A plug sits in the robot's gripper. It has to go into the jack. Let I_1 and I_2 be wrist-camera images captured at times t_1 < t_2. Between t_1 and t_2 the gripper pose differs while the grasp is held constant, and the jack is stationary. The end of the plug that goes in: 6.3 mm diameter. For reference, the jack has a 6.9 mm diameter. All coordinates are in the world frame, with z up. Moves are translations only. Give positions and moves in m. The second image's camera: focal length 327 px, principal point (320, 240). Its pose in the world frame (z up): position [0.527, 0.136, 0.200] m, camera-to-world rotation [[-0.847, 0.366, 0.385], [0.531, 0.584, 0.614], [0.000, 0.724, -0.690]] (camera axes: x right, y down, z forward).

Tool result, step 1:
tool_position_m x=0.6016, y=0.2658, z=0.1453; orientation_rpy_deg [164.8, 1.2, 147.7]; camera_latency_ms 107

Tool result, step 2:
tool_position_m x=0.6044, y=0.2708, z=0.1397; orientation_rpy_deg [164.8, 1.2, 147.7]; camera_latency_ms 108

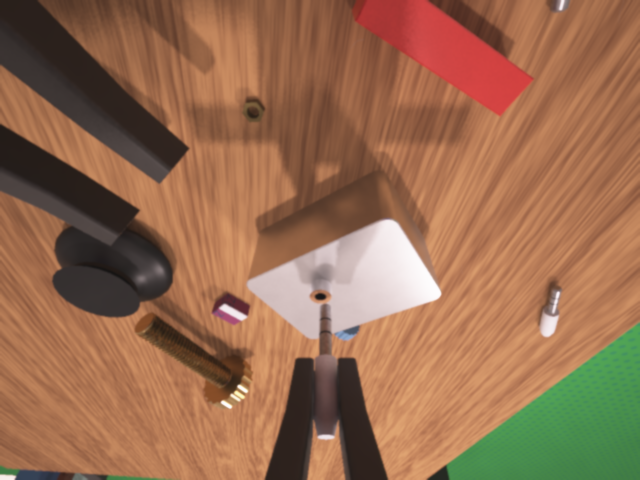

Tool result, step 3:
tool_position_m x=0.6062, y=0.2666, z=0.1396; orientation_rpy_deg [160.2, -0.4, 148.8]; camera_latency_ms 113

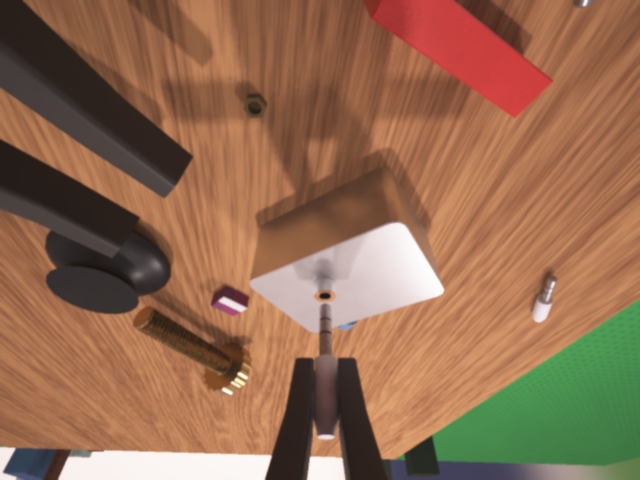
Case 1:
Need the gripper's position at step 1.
x=0.6016, y=0.2658, z=0.1453

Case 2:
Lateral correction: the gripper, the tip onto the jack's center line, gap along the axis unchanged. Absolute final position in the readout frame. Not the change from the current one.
x=0.6062, y=0.2664, z=0.1396

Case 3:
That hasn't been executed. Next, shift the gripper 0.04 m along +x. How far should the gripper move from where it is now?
x=0.0400, y=0.0000, z=0.0000
